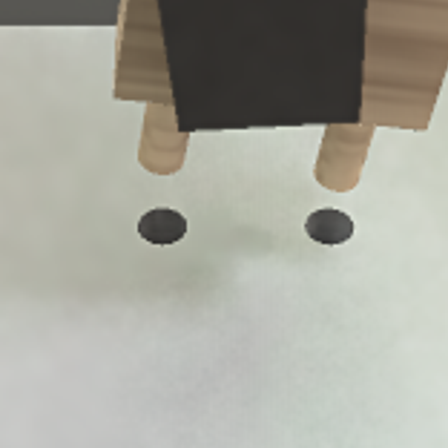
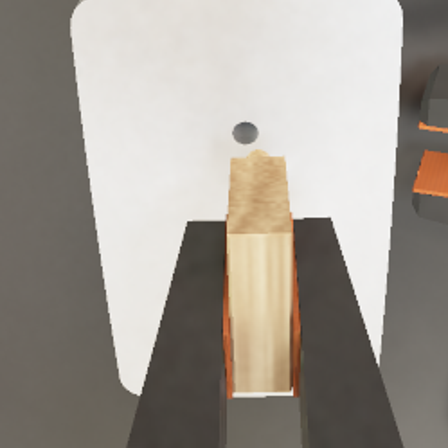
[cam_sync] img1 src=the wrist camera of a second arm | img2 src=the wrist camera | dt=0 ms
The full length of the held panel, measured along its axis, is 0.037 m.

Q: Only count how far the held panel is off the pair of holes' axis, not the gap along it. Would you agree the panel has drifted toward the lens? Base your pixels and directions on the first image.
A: Yes

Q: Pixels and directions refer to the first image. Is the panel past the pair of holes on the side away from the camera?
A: No

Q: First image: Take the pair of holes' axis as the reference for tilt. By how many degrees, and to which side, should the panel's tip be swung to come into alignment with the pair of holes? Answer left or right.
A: 8 degrees, right
